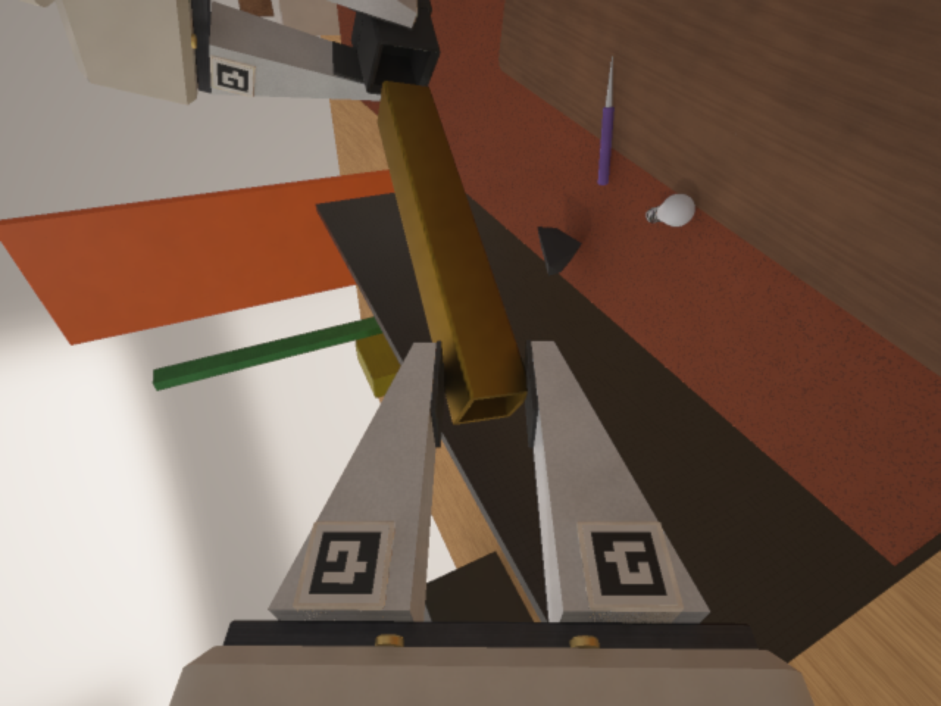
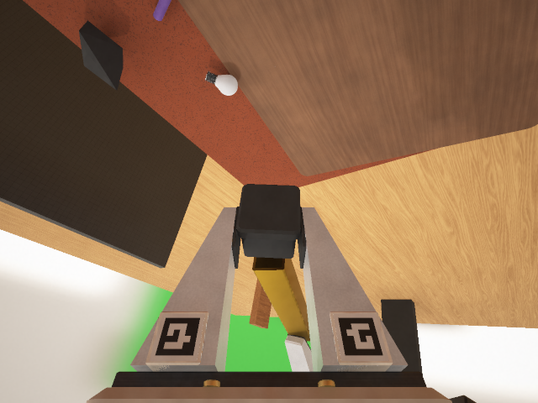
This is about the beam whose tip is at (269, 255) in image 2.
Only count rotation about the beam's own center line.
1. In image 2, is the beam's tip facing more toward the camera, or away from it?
Toward
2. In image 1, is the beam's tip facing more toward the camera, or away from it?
Away
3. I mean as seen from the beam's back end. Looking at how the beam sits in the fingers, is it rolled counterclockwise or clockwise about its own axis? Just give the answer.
Clockwise
